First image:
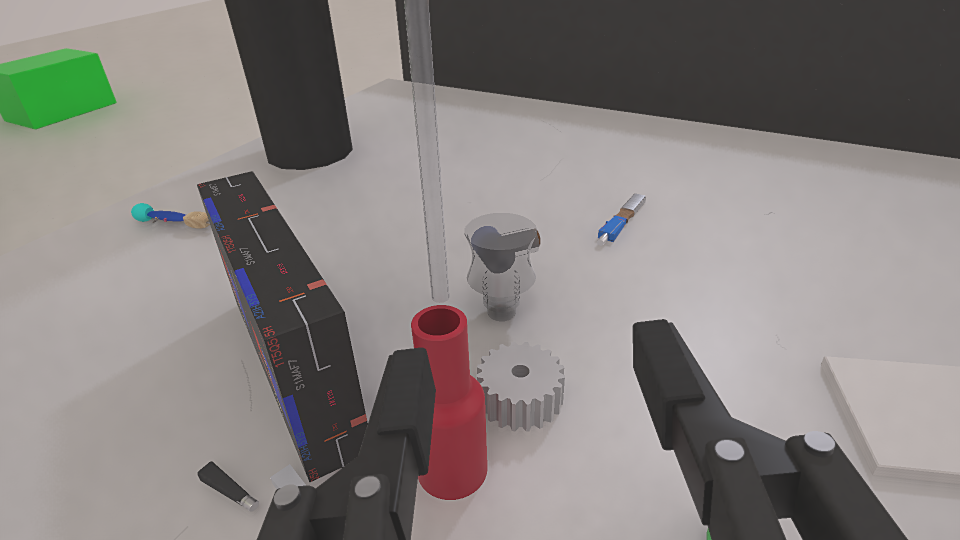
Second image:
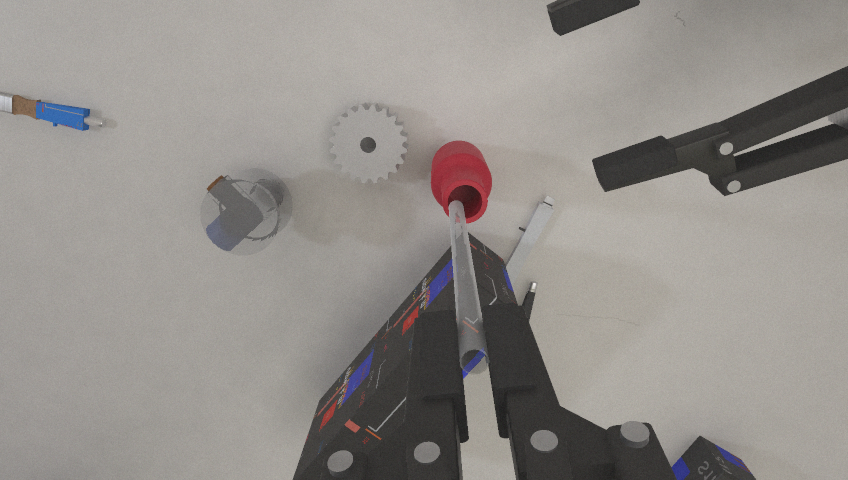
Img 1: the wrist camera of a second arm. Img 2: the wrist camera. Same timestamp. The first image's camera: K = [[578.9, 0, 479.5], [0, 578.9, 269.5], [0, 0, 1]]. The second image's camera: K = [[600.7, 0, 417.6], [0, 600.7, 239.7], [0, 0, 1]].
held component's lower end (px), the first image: (440, 297)
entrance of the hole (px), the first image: (439, 321)
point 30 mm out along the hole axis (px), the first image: (432, 249)
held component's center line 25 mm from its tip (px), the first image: (435, 235)
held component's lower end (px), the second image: (456, 207)
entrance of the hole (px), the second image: (465, 201)
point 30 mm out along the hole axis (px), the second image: (468, 220)
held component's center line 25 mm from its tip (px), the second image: (457, 223)
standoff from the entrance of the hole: 8 mm
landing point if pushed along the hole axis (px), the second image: (455, 203)
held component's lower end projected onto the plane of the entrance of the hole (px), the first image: (442, 314)

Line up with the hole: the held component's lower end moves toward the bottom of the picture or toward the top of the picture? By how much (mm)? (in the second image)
1 mm up

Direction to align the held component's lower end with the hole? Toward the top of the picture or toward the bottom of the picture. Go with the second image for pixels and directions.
up
